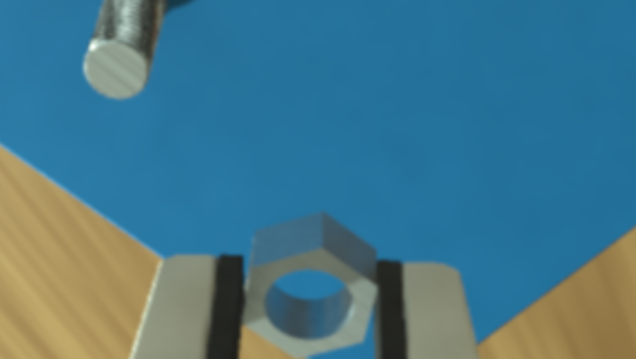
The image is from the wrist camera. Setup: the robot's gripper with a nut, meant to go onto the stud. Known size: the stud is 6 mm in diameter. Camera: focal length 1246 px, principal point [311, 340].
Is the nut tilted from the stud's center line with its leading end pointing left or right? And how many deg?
0.0 degrees
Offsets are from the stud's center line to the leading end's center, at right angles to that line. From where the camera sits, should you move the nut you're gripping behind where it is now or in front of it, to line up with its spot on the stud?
In front
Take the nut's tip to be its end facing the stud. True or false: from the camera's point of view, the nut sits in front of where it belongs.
False
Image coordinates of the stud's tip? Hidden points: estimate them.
[116, 70]
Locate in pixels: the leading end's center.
[310, 265]
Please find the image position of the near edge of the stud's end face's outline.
[119, 41]
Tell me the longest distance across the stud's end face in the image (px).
66 px
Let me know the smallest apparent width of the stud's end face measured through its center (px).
57 px
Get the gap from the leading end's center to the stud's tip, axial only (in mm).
20 mm
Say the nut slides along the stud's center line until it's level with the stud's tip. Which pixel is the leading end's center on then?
[314, 131]
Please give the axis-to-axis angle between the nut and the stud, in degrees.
0.0 degrees
